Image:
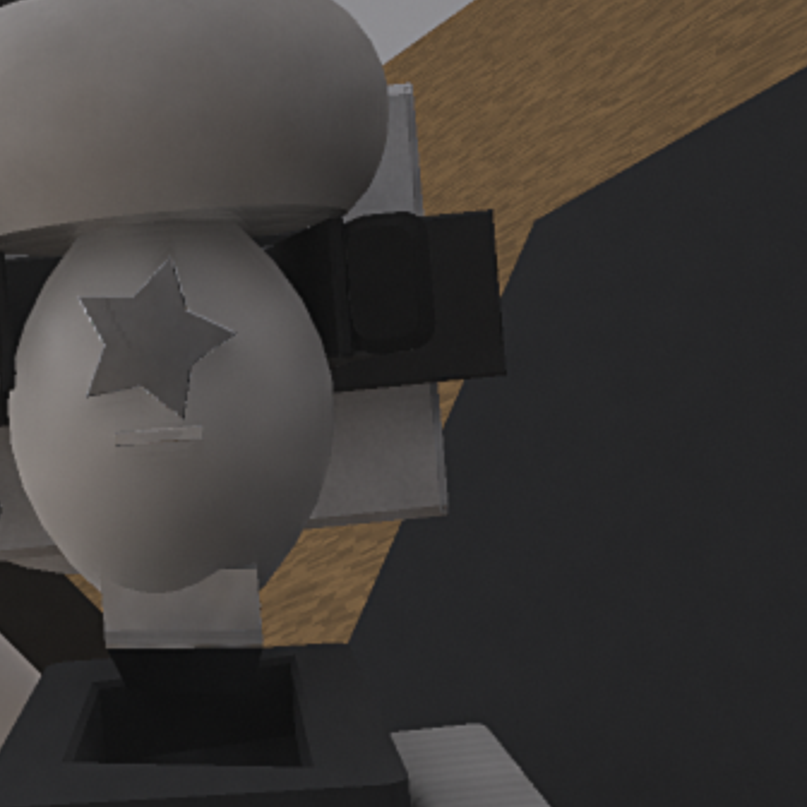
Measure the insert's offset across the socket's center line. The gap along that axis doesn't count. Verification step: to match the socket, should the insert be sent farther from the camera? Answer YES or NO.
NO
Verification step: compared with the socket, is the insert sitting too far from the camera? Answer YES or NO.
YES
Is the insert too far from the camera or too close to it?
Too far from the camera, by 15.6 mm.
